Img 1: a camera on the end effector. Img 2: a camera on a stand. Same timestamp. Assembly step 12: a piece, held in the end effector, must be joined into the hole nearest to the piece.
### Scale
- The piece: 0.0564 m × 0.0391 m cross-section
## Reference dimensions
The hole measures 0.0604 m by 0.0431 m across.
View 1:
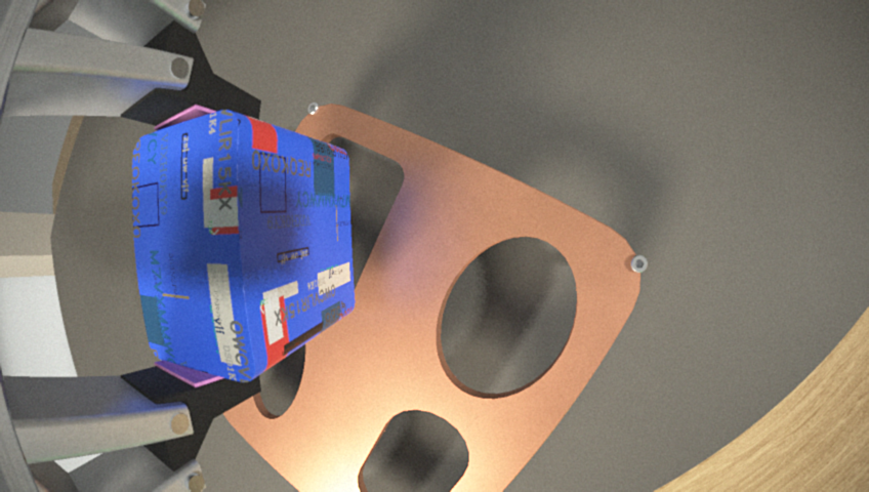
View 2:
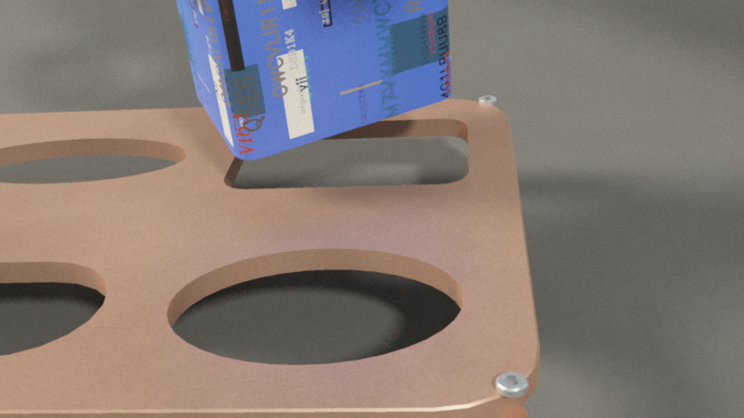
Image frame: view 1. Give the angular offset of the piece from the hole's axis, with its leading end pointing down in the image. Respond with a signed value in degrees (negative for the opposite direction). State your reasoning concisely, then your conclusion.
Leading end at (300, 233)
50 mm back along its center line: (193, 248)
If it were straight, that would be at (172, 228)
The difference has a component of 17.6 px down in the image
At about 4.22 px/mm, that's 17.6 / 4.22 = 4.2 mm
Its rear end leans asin(4.2 / 50) = 5° that way, so its leading end points up in the image
=> -5

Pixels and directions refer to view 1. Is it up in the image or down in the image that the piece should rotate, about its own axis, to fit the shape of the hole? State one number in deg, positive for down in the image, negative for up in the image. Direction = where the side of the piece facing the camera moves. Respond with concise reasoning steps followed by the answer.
Across its leading end, its midline runs from (298, 152) to (306, 312)
Matched to the hole, that would run from (331, 157) to (275, 301)
So it's rolled about 28° up in the image
=> 28

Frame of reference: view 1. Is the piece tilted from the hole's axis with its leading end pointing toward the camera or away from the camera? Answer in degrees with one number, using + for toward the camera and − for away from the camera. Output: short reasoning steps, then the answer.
If it were straight, the piece would be seen about 42° from end-on
It's seen about 32° from end-on
Its rear end leans 42 - 32 = 10° toward the camera, so its leading end points away from the camera
=> -10

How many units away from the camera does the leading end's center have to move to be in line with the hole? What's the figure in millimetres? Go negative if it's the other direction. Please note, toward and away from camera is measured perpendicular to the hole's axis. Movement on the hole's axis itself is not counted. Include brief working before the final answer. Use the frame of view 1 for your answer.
View 1: leading end at (300, 233), hole at (331, 219)
View 2: leading end at (322, 92), hole at (350, 151)
Let g be the gap along the axis, d the offset away from view 1's camera, and s the offset downward in view 1
s ≈ 5.9 mm
In view 1 it looks 10.6 mm out along the axis: 0.6 g + 0.8 d - 0.03 s = 10.6
In view 2 it looks 15.2 mm out along the axis: 0.92 g + 0.37 d - 0.1 s = 15.2
Solving: g = 16.8 mm, d = 0.9 mm
=> -0.9

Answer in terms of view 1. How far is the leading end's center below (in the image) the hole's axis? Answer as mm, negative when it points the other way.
5.9

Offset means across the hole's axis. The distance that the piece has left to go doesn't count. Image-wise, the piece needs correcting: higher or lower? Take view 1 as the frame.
Higher

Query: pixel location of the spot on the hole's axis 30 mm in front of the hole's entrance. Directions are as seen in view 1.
(276, 213)

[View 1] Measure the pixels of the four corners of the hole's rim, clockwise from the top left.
(325, 129), (410, 167), (343, 315), (272, 260)

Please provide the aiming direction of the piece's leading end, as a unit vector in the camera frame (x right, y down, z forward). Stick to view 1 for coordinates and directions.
[0.18, -0.10, 0.98]

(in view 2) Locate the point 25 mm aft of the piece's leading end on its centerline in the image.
(310, 1)

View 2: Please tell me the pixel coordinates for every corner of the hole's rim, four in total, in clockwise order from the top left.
(250, 125), (467, 117), (468, 183), (218, 190)

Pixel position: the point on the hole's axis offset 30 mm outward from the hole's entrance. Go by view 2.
(341, 39)

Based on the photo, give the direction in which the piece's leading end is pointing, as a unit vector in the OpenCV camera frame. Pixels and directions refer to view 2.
[0.08, 0.79, 0.61]

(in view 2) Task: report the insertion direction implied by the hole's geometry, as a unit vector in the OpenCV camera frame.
[0.06, 0.90, 0.44]

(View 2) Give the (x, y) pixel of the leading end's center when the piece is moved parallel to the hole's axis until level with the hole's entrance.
(327, 154)

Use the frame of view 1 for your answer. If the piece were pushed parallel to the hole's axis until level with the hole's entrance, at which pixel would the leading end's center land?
(329, 234)

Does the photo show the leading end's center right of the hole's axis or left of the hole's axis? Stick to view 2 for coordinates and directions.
Left

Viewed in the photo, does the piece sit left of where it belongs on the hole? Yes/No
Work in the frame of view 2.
Yes
